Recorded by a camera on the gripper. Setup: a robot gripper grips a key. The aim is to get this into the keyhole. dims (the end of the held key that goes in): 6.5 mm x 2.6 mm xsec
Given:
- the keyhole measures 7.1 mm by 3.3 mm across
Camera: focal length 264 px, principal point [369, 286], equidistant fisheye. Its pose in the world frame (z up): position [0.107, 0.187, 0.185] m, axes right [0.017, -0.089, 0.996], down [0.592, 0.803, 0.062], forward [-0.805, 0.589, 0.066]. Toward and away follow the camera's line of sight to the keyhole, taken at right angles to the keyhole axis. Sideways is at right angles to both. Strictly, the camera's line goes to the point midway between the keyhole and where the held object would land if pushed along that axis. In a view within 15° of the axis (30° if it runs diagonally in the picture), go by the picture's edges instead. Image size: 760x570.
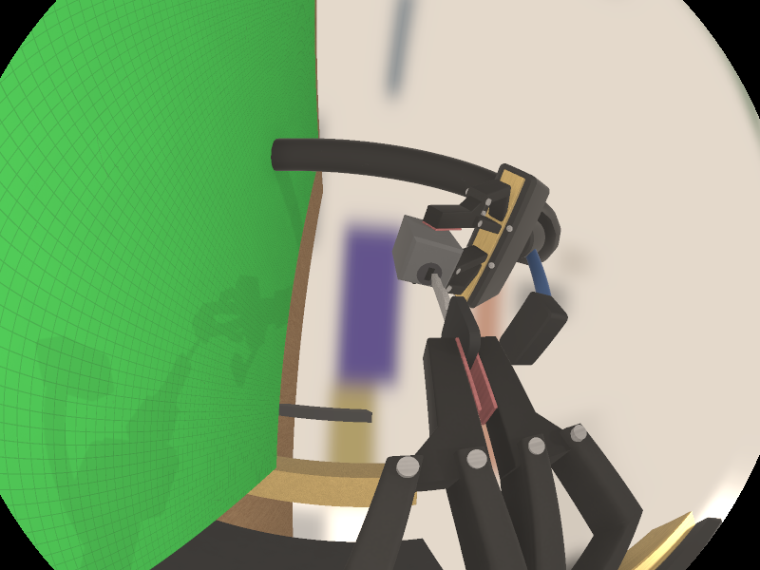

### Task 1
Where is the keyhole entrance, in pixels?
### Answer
[429, 274]

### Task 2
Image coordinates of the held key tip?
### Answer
[434, 275]

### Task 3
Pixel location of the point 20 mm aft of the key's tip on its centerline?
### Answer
[443, 300]

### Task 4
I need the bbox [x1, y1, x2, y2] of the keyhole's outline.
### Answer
[423, 267, 435, 281]

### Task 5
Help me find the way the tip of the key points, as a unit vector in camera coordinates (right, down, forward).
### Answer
[0.00, -0.55, 0.83]

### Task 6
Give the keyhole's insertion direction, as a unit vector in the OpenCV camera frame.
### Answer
[-0.02, -0.56, 0.83]

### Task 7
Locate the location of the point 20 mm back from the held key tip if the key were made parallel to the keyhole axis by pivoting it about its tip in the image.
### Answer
[444, 300]

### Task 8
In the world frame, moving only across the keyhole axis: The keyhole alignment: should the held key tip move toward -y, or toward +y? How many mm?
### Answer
0.8 mm +y

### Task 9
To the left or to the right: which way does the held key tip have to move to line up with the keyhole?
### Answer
Left

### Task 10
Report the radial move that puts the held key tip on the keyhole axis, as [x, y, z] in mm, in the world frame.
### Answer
[0.0, 0.8, -1.8]

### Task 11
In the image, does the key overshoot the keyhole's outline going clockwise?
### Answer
No.
